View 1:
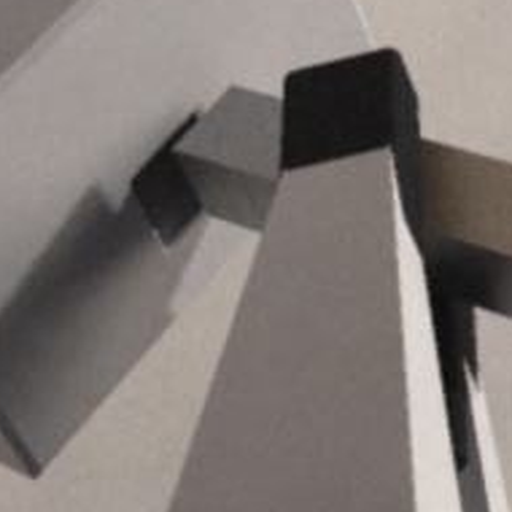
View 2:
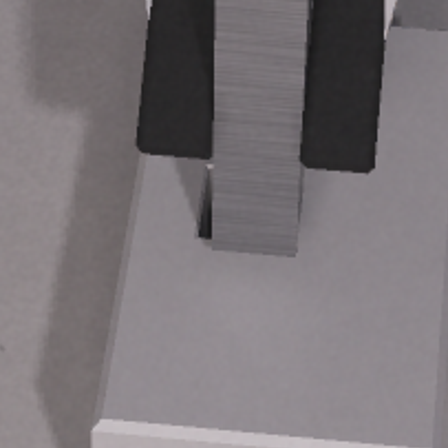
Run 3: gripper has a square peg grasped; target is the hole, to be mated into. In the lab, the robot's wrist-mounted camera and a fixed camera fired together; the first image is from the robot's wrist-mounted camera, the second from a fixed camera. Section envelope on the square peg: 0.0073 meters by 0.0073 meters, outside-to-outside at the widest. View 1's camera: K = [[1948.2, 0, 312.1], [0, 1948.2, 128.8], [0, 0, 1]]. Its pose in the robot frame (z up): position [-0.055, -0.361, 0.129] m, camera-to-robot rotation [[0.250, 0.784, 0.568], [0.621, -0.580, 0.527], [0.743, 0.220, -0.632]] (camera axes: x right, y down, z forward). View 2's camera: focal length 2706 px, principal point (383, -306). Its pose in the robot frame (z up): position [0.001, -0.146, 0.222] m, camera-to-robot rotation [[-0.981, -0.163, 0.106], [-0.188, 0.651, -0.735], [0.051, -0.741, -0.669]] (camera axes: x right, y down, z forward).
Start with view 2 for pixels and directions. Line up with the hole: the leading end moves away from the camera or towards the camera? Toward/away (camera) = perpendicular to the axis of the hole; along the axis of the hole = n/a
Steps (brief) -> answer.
View 2: leading end at (257, 222), hole at (245, 204)
View 1: leading end at (214, 148), hole at (180, 183)
Let g be the gap along the axis, d the offset away from view 2's camera, and s the offset to the right in view 2
s ≈ 1.1 mm
In view 2 it looks -1.5 mm out along the axis: 0.6 g + 0.8 d = -1.5
In view 1 it looks 1.6 mm out along the axis: 0.74 g - 0.32 d - 0.6 s = 1.6
Solving: g = 1.7 mm, d = -3.1 mm
Final answer: Away
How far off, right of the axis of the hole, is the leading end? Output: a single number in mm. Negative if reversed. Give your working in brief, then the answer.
Leading end at (257, 222), hole at (245, 204)
Gap along the axis ≈ 1.7 mm
Pushed straight in, it lands at (257, 234)
Its miss has a component of 12.9 px right
Scale that way ≈ 11.35 px/mm
Offset = 12.9 / 11.35 = 1.1 mm
Final answer: 1.1
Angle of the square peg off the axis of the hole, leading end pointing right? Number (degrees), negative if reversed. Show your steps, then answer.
Leading end at (257, 222)
20 mm back along its center line: (262, 75)
If it were straight, that would be at (262, 73)
The difference has a component of 0.1 px left
At about 12.15 px/mm, that's 0.1 / 12.15 = 0.0 mm
Its rear end leans asin(0.0 / 20) = 0° that way
Final answer: 0
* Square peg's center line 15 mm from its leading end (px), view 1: (363, 194)
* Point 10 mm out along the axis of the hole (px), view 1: (275, 215)
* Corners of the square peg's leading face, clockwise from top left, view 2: (226, 190), (296, 196), (290, 255), (218, 249)
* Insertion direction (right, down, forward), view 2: [-0.05, 0.74, 0.67]
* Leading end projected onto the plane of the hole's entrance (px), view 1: (199, 143)
